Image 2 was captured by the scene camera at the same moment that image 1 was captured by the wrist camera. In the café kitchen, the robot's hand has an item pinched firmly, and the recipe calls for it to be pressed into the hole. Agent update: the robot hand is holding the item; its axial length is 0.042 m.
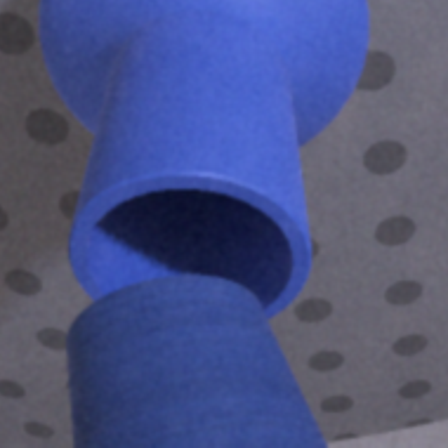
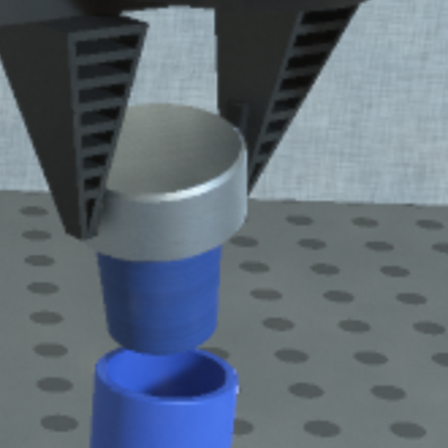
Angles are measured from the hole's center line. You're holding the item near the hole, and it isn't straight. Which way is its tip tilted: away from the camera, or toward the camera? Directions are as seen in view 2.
away

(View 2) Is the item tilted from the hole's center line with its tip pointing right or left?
Right

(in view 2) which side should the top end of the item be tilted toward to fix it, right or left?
right

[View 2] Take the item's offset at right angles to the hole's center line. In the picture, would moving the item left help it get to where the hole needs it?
No

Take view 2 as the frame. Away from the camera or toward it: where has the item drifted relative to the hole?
Away from it
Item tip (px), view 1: [166, 336]
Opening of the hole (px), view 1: [189, 265]
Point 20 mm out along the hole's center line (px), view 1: [182, 392]
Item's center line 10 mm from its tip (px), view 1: [184, 406]
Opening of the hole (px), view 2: [166, 371]
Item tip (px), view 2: [162, 321]
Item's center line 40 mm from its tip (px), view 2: [154, 156]
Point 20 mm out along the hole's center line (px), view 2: [174, 283]
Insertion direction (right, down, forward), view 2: [-0.06, 0.88, 0.46]
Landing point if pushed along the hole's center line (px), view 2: [158, 366]
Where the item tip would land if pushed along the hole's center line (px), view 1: [171, 275]

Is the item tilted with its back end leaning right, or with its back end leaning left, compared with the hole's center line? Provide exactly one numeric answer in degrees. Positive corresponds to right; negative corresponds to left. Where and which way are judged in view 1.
+15

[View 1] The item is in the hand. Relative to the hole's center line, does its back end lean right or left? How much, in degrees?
Right, 15°
